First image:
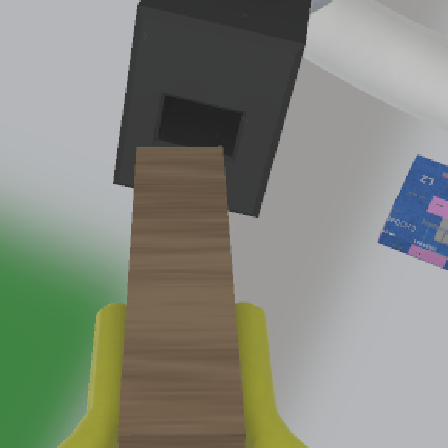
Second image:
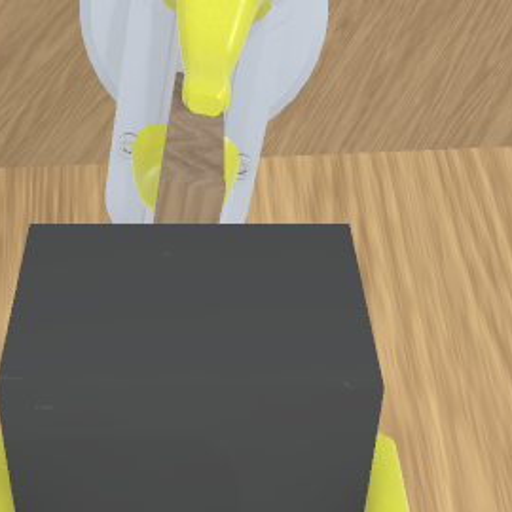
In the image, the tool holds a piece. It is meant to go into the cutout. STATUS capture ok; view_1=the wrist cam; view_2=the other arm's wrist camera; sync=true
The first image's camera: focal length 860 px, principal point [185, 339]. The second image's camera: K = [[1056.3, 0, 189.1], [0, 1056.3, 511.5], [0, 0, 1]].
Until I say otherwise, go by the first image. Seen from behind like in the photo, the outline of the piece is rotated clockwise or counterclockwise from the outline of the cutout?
counterclockwise
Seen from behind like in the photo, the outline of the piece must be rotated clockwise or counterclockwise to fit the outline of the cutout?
clockwise
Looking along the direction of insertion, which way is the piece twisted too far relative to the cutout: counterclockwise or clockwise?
counterclockwise
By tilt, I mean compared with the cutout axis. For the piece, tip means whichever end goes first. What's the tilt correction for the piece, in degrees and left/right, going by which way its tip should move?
10° right
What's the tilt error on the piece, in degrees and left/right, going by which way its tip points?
10° left
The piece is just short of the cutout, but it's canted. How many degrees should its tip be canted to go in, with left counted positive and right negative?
-10°
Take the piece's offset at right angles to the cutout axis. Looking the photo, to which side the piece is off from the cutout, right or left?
Left
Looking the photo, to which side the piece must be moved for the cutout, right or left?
Right
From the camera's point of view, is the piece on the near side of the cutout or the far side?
The near side.
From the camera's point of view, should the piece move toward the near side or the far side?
Toward the far side.
